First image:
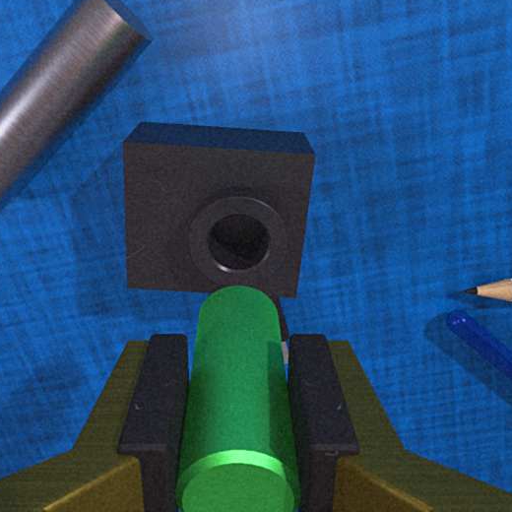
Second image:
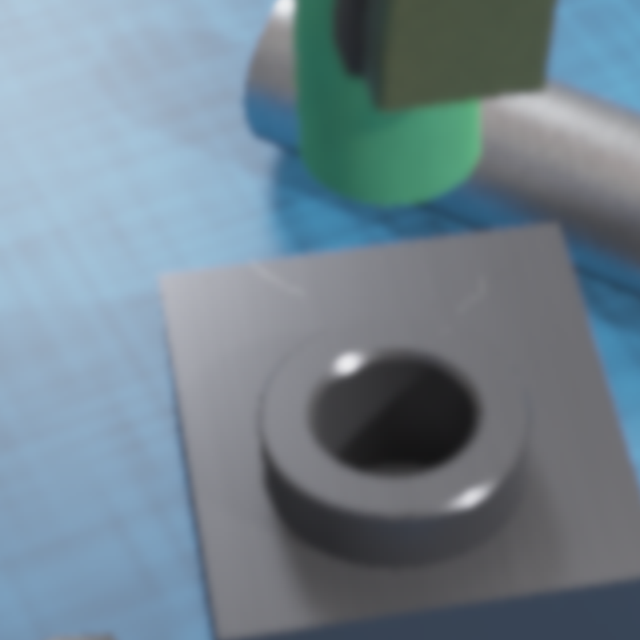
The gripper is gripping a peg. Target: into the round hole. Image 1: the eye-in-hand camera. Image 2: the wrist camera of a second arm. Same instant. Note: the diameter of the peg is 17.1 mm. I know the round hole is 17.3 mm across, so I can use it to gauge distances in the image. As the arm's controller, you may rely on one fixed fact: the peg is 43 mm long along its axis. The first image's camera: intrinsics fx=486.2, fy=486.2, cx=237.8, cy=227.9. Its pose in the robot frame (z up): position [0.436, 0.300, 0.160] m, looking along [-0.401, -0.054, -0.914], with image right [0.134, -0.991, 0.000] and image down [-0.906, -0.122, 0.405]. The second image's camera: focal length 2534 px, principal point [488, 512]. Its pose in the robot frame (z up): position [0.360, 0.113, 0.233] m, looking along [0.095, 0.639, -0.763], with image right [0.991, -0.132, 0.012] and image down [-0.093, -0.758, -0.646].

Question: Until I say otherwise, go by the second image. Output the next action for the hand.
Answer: It's lined up and straight, so guide it straight in.
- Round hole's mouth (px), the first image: [238, 244]
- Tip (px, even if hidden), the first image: [238, 317]
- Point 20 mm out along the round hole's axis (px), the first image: [238, 279]
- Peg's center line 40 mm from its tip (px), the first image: [238, 481]
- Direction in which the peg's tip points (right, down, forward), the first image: [0.00, -0.41, 0.91]
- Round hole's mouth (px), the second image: [394, 411]
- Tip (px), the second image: [389, 151]
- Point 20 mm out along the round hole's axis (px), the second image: [391, 275]
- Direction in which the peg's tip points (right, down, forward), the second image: [-0.01, 0.65, 0.76]
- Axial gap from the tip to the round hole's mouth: 36.3 mm
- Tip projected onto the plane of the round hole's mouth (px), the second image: [395, 411]
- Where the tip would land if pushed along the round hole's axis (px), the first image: [238, 244]
